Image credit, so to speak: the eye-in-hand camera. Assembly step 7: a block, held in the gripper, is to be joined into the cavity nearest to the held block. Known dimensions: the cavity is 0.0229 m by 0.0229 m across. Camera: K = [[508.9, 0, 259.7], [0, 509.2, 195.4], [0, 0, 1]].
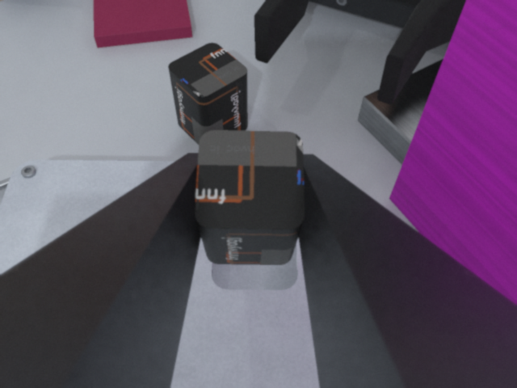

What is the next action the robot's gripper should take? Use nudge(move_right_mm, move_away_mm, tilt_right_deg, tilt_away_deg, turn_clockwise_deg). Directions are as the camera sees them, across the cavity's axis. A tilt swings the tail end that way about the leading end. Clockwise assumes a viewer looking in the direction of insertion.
nudge(1.3, 5.4, 0, 13, 0)
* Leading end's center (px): x=249, y=223
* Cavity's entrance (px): x=254, y=251
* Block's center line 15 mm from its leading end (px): x=250, y=199
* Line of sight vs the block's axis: 19 degrees
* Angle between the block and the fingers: 42 degrees
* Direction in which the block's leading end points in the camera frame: [-0.02, 0.37, 0.93]
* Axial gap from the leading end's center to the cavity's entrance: 23.2 mm
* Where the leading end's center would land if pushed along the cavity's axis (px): x=250, y=268
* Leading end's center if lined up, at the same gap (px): x=255, y=203
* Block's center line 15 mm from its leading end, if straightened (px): x=249, y=184
